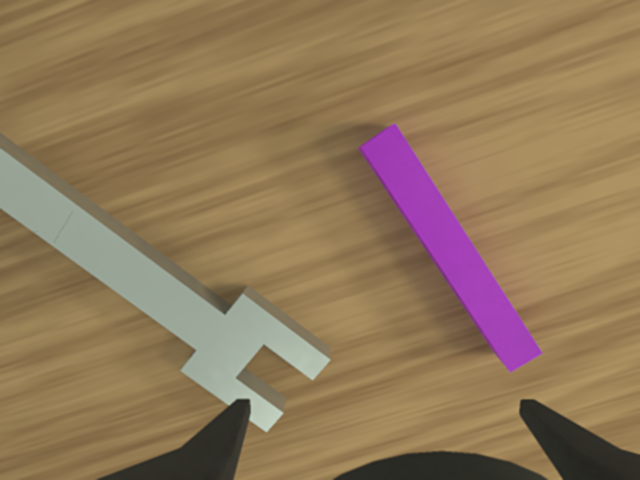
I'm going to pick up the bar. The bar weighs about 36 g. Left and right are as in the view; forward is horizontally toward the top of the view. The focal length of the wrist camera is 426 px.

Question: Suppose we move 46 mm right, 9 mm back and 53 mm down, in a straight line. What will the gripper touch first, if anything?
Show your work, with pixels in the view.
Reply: Path of the gripper's tip: (384, 406) to (480, 351)
Height above the table: 91 mm to 39 mm
Nothing is in the way.
Answer: Nothing

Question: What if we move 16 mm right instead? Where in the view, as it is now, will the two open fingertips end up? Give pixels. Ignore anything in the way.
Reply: (308, 406) and (577, 407)

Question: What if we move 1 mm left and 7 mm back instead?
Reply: (248, 429) and (514, 430)

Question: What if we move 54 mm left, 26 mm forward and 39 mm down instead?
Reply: (117, 277) and (326, 277)

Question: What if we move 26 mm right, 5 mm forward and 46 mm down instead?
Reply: (337, 325) and (534, 325)
